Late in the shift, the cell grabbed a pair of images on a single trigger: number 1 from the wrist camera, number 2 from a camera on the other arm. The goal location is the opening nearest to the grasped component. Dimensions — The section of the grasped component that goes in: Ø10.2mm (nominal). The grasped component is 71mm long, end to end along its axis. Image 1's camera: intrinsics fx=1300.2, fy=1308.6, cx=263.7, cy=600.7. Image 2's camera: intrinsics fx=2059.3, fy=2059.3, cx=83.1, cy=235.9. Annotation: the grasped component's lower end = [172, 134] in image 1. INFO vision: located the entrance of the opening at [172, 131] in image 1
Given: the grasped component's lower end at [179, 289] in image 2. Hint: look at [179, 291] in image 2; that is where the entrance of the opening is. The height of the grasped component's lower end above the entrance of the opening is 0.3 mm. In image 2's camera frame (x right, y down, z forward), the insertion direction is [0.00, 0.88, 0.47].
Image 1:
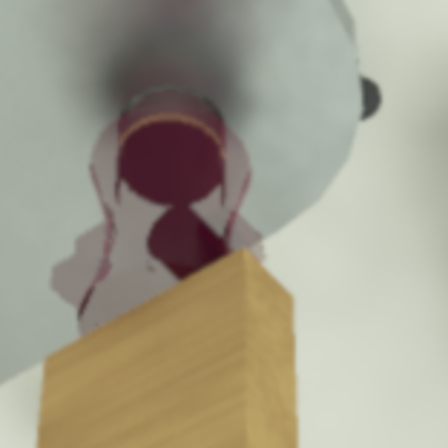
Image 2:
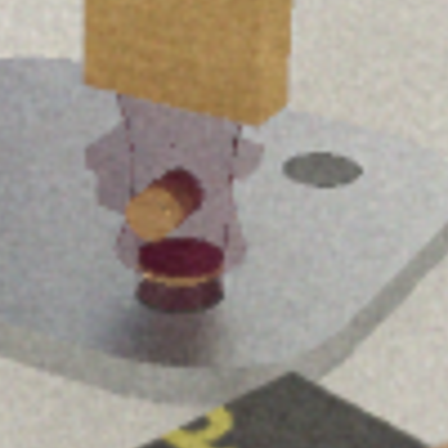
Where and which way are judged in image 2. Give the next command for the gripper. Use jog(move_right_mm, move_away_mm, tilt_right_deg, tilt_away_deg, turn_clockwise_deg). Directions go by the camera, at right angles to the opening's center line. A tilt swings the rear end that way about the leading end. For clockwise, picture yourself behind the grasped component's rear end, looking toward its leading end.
jog(0.0, 0.0, 0, 0, 0)
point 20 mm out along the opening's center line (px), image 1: [167, 285]
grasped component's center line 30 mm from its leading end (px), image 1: [164, 375]
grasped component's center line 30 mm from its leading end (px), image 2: [184, 50]
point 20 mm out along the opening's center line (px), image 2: [183, 135]
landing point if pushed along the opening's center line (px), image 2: [179, 291]
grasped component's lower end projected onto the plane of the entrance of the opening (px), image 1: [172, 131]
